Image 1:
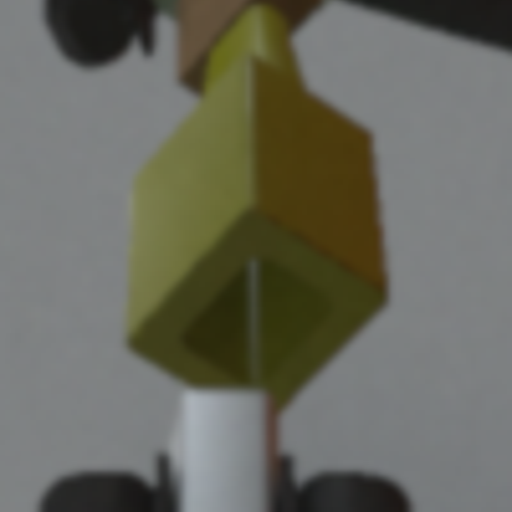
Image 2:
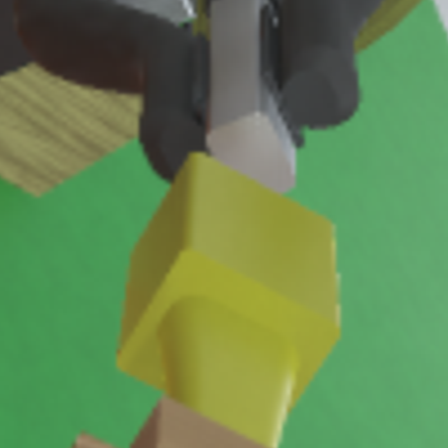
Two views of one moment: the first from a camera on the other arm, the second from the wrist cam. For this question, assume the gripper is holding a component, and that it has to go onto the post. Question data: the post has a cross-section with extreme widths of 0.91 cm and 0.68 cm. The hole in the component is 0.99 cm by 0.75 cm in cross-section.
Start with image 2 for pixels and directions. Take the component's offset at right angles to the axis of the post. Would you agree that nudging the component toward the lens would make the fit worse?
No

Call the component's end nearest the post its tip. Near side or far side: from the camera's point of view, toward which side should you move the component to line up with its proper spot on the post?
Near side

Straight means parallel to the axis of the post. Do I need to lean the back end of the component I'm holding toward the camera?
No.

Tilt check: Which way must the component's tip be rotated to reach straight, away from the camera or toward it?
The tip must be rotated 3° toward the camera.

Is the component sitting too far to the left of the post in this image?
Yes

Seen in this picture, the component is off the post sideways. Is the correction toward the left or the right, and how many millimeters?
Toward the right, 2 mm

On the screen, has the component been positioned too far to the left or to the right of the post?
It has been positioned too far to the left.

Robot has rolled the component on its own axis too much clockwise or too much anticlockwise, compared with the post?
anticlockwise

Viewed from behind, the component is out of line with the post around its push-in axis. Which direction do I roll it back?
Clockwise

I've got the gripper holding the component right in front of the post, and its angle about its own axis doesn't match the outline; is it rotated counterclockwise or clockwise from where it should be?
It's rotated 37° counterclockwise from where it should be.
